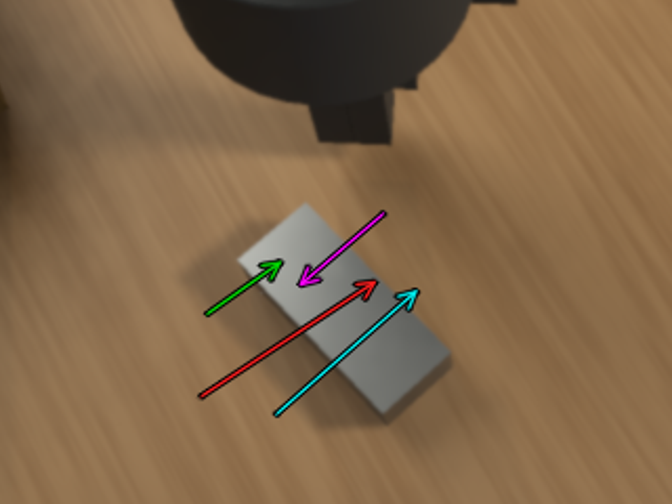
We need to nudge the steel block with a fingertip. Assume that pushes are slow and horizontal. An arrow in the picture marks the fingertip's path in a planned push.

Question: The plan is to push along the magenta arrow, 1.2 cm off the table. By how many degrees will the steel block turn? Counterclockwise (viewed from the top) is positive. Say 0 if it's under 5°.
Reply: 43
